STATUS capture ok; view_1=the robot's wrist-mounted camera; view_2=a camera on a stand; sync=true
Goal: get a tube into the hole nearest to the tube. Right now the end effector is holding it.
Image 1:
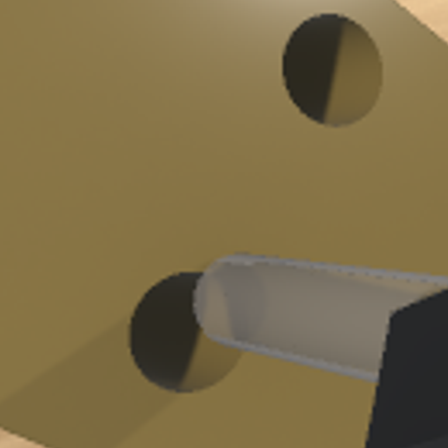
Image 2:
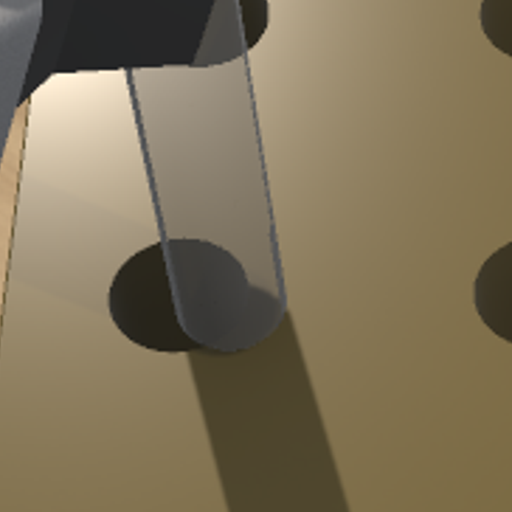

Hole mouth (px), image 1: (190, 332)
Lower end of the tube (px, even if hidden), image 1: (236, 299)
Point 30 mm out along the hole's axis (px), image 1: (305, 359)
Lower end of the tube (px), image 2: (232, 309)
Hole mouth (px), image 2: (178, 294)
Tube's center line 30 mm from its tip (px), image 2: (200, 138)
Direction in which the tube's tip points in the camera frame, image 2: [0.01, 0.57, 0.82]
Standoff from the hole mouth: 1.1 mm
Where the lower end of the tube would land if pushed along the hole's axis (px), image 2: (233, 315)
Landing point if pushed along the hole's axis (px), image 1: (232, 298)
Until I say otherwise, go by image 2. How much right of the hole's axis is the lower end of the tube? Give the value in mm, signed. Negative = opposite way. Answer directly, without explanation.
5.4
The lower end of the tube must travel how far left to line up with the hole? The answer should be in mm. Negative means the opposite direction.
5.4
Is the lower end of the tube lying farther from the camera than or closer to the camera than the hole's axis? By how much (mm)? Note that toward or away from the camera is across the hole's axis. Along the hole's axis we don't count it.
Closer, 4.1 mm
